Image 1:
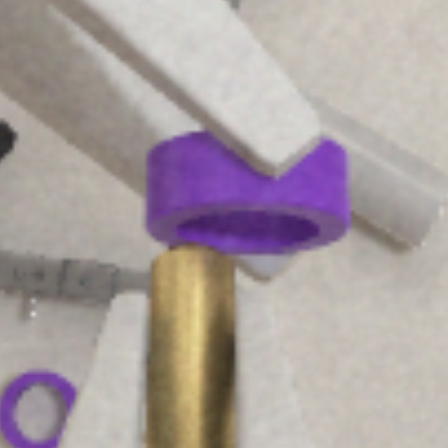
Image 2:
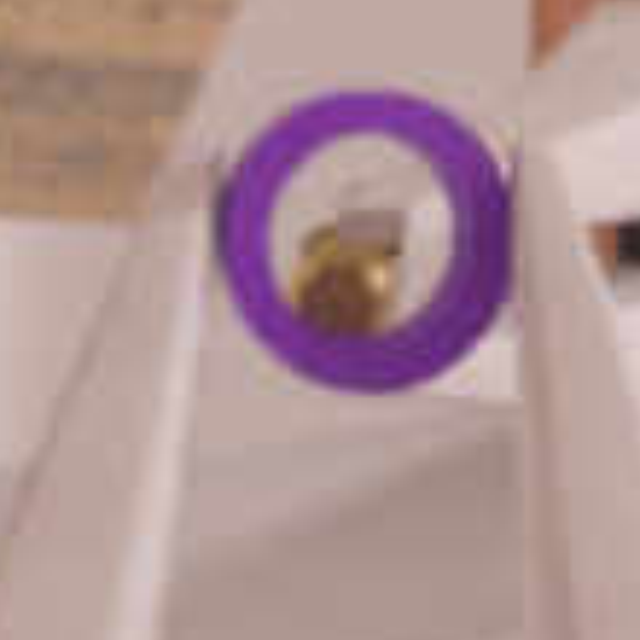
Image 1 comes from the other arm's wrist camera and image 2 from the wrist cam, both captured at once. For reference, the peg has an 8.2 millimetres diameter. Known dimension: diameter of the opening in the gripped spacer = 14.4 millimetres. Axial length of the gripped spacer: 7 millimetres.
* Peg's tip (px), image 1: [192, 255]
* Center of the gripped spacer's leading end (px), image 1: [247, 231]
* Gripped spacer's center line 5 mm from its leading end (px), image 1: [247, 183]
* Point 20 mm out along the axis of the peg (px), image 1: [194, 87]
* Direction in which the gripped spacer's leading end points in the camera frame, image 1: [0.00, 0.91, -0.41]
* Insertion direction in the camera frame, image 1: [0.00, 0.81, -0.58]
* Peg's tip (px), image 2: [337, 307]
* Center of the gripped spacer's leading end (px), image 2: [354, 232]
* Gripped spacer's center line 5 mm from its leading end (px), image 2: [367, 237]
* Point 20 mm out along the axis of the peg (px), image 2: [325, 339]
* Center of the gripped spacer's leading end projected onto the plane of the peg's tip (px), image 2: [355, 230]
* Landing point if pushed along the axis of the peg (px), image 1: [247, 250]

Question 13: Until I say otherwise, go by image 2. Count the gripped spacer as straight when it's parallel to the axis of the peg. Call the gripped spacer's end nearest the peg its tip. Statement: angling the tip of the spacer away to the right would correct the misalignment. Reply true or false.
true

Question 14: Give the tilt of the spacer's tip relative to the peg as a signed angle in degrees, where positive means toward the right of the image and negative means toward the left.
-12°

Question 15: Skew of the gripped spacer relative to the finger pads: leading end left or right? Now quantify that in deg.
12 deg left

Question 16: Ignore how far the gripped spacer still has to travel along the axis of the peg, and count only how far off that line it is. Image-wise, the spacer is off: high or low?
High

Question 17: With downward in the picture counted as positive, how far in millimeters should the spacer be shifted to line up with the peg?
+5.4 mm

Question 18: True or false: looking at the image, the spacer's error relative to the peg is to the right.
True

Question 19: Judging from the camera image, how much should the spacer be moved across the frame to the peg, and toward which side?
1.3 mm toward the left
